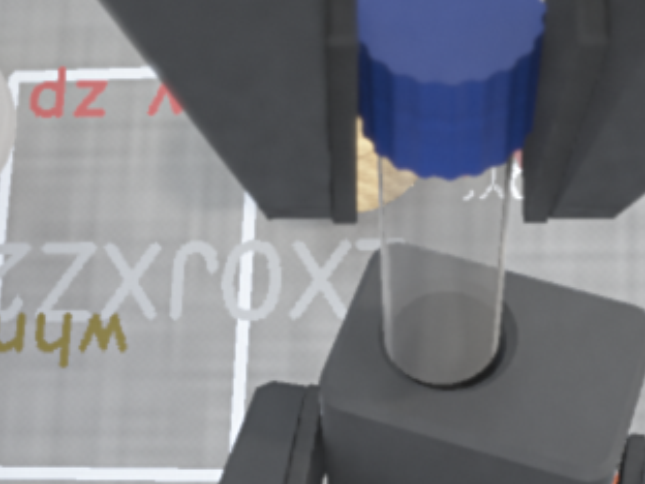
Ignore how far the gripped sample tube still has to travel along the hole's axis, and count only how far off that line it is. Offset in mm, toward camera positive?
3.4 mm
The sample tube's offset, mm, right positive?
-0.7 mm
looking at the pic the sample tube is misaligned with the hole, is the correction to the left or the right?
to the right
